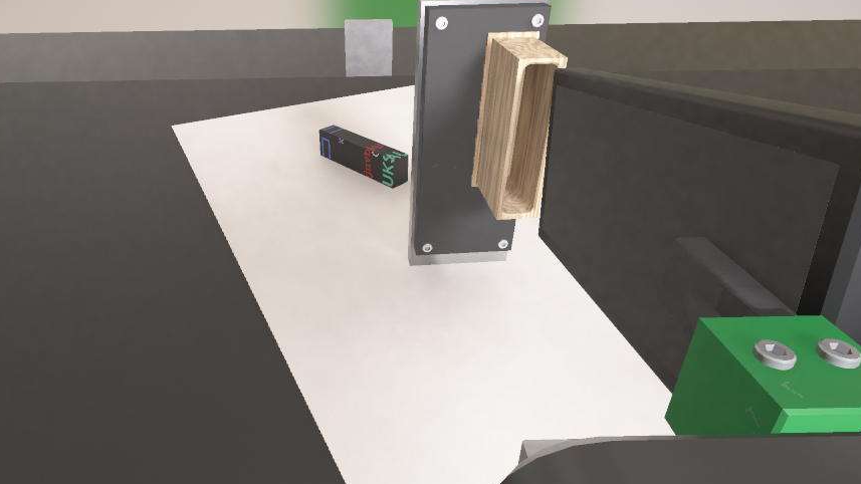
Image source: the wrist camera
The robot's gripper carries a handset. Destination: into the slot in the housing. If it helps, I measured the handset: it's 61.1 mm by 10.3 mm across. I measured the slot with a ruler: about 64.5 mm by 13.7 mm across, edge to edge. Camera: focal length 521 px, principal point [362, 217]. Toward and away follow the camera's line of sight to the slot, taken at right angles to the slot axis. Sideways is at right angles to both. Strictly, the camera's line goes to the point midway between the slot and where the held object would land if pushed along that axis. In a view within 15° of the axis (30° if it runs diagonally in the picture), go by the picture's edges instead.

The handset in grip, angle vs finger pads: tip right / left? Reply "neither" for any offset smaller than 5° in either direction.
neither
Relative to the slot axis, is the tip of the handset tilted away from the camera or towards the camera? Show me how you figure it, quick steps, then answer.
Tip at [559, 156]
50 mm back along its center line: [624, 199]
If it were straight, that would be at [630, 232]
The difference has a component of 27.5 px towards the camera
At about 2.83 px/mm, that's 27.5 / 2.83 = 9.7 mm
Its rear end leans asin(9.7 / 50) = 11° that way, so its tip points away from the camera
So: Away
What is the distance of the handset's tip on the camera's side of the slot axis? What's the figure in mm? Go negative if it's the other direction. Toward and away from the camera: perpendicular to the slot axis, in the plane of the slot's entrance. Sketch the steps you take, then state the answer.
Tip at [559, 156], slot at [529, 145]
Gap along the axis ≈ 23.5 mm
Pushed straight in, it lands at [535, 131]
Its miss has a component of 6.3 px towards the camera
Scale that way ≈ 2.16 px/mm
Offset = 6.3 / 2.16 = 2.9 mm
So: +2.9
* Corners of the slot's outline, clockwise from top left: [524, 64], [560, 63], [533, 213], [502, 215]
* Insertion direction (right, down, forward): [-0.07, -0.52, 0.85]
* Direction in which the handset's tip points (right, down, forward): [0.00, -0.34, 0.94]
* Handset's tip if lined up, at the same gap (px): [551, 171]
